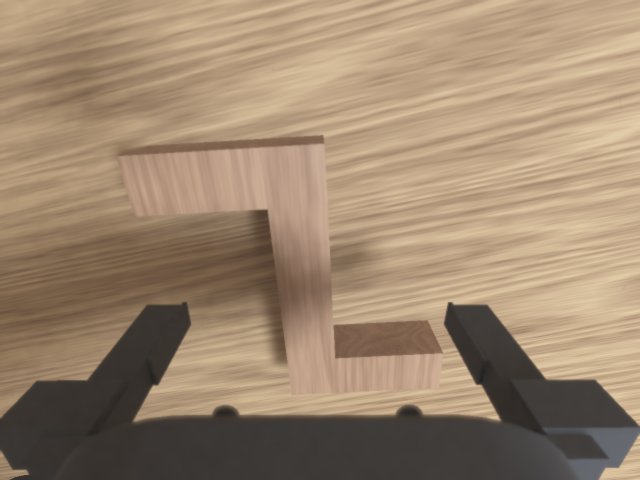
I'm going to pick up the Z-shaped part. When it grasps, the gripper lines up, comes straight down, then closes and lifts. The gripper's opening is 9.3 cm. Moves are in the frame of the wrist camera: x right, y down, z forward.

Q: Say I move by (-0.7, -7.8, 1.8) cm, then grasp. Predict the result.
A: The fingers miss it, and close on air.

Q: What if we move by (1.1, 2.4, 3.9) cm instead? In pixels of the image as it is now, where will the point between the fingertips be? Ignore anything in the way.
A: (341, 343)

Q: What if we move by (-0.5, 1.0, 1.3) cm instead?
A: (305, 329)

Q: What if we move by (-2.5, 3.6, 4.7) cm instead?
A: (268, 363)

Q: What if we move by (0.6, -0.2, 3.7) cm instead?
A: (330, 292)
